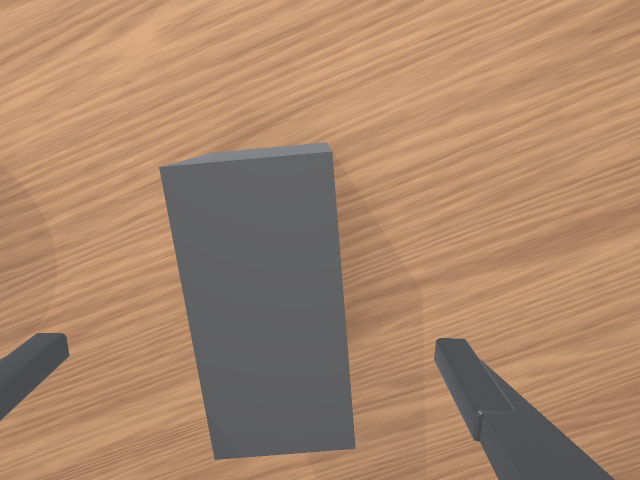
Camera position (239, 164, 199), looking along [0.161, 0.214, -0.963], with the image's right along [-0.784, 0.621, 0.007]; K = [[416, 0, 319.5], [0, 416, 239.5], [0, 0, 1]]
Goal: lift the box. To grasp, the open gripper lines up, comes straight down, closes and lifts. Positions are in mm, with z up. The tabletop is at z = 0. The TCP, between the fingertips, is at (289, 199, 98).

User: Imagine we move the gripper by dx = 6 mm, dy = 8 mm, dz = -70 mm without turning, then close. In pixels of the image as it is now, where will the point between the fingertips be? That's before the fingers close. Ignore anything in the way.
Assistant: (278, 285)

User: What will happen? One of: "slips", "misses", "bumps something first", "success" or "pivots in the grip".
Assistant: success

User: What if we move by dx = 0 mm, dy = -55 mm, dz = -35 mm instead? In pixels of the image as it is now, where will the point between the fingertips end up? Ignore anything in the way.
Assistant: (158, 173)

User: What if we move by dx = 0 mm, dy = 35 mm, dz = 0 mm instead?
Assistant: (331, 431)

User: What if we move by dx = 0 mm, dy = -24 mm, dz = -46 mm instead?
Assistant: (229, 236)

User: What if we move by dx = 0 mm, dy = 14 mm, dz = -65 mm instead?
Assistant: (296, 291)

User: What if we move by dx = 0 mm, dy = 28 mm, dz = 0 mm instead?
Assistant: (316, 414)

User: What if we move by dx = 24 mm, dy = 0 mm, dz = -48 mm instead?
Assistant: (224, 318)

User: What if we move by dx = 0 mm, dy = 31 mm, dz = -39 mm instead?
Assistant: (321, 351)
